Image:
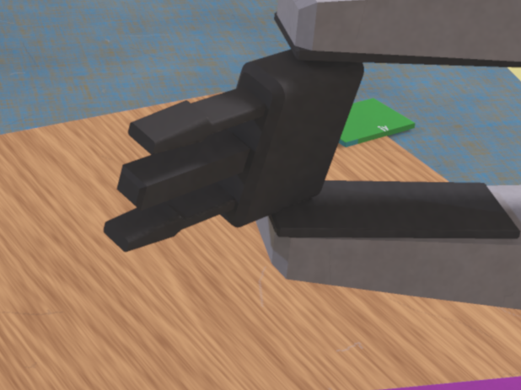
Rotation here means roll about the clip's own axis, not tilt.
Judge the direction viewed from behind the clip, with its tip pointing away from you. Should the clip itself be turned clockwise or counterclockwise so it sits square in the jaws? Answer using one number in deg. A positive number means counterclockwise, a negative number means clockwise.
-16

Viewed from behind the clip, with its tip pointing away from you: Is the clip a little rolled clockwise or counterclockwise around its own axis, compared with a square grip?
Counterclockwise

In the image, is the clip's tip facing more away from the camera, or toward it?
Toward

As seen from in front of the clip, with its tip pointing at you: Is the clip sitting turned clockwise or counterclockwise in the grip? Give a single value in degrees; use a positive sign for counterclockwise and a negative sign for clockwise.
-16
